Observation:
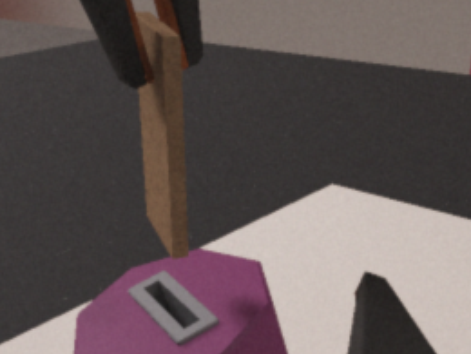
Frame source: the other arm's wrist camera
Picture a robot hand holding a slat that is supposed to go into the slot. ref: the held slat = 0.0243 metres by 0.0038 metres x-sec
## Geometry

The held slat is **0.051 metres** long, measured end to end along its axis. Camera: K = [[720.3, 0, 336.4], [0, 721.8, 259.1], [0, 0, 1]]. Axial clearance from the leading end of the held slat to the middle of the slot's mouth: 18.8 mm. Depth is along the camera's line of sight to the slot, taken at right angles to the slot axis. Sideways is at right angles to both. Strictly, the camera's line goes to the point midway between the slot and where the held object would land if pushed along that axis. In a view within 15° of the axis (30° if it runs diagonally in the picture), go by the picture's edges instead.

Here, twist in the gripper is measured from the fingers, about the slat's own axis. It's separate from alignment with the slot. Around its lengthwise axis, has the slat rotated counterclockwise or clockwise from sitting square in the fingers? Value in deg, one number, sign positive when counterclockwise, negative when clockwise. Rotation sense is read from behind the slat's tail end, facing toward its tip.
-14
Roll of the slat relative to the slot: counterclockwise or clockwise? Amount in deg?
clockwise, 10°
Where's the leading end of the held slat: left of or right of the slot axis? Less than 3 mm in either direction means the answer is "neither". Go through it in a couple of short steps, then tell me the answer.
Tip at (166, 235), slot at (170, 303)
Gap along the axis ≈ 18.8 mm
Pushed straight in, it lands at (188, 294)
Its miss has a component of 20.1 px right
Scale that way ≈ 3.91 px/mm
Offset = 20.1 / 3.91 = 5.1 mm
Answer: right
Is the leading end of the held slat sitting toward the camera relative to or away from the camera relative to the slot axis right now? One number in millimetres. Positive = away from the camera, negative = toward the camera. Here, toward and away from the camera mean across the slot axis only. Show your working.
Tip at (166, 235), slot at (170, 303)
Gap along the axis ≈ 18.8 mm
Pushed straight in, it lands at (188, 294)
Its miss has a component of 1.7 px away from the camera
Scale that way ≈ 2.13 px/mm
Offset = 1.7 / 2.13 = 0.8 mm
Answer: 0.8
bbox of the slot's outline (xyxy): [143, 280, 200, 329]
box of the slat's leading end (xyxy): [147, 214, 188, 259]
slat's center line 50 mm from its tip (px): (156, 29)
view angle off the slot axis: 56°
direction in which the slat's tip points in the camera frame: [-0.07, 0.87, 0.49]
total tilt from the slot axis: 15°
